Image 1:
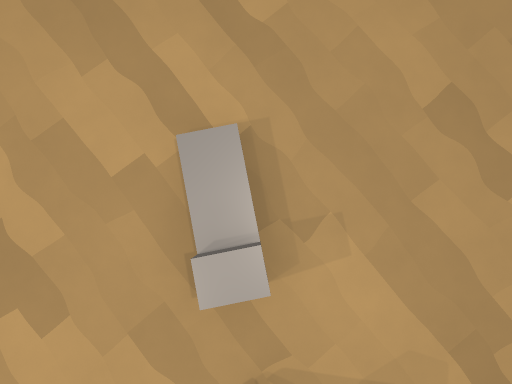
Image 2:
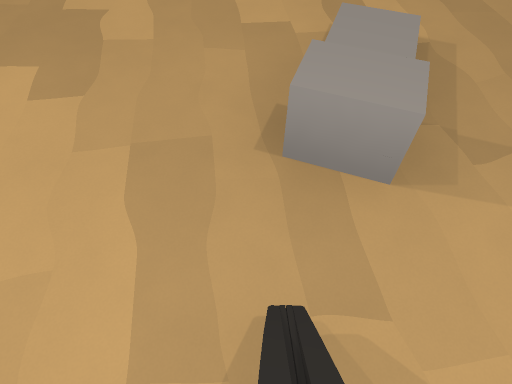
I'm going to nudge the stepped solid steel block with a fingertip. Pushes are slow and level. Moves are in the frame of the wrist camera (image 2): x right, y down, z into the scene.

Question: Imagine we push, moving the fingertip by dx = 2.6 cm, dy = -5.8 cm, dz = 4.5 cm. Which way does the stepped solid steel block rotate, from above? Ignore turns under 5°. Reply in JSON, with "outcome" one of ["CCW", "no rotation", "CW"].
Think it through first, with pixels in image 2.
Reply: The push goes from (285, 310) to (339, 134).
In image 2, it goes mostly up.
The center of mass is at (360, 81). Projected to the push's height, it's at (358, 86).
The push's line passes through the center of mass.
Pushing up, through the center of mass, slides it with almost no turn.
Answer: {"outcome": "no rotation"}
